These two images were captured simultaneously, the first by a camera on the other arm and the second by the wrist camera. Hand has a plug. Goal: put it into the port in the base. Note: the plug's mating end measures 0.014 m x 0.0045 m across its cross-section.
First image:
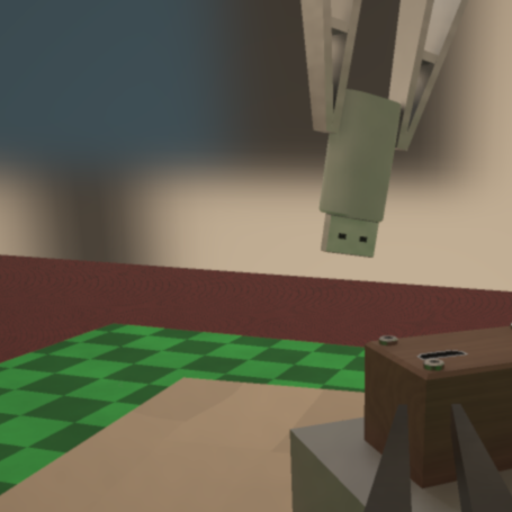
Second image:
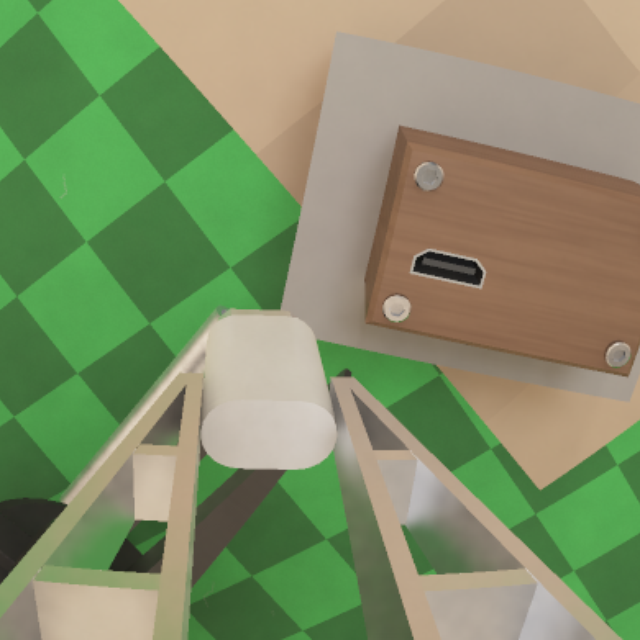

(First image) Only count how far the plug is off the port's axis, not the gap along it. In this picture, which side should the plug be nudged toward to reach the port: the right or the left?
It should be nudged toward the right.

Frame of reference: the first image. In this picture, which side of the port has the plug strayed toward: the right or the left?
It has strayed toward the left.

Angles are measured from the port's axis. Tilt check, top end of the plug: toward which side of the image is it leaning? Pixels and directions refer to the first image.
Right

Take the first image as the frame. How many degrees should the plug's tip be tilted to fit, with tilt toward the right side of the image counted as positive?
9°

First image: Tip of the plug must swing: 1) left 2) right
2

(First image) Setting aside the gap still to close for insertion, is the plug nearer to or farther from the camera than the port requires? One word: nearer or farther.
nearer

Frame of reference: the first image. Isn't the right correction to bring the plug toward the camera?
No

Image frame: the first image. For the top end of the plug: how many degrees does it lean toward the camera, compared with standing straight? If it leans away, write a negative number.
-5°

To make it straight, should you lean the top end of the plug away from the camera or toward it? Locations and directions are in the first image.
toward
